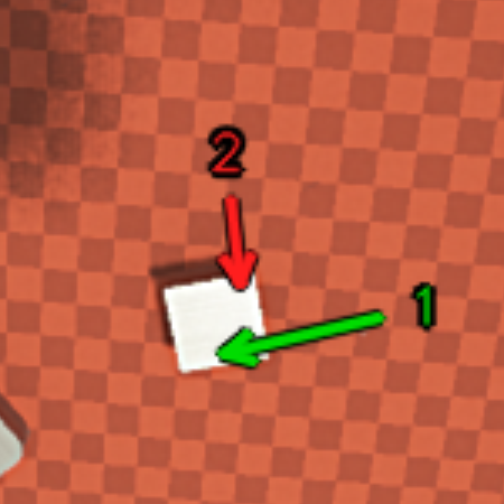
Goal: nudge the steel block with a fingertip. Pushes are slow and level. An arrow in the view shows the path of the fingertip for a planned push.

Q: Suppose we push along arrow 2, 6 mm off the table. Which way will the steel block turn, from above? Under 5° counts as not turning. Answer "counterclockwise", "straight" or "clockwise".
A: clockwise
